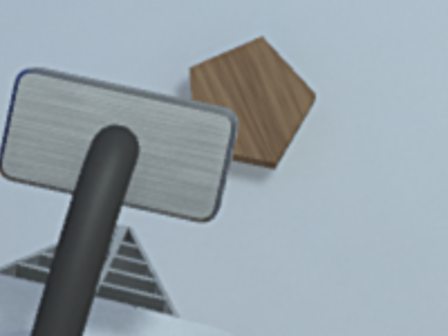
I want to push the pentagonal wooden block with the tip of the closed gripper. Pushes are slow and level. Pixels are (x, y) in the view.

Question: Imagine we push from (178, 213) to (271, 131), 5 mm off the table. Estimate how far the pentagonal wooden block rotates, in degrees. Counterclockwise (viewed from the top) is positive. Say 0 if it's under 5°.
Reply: 22
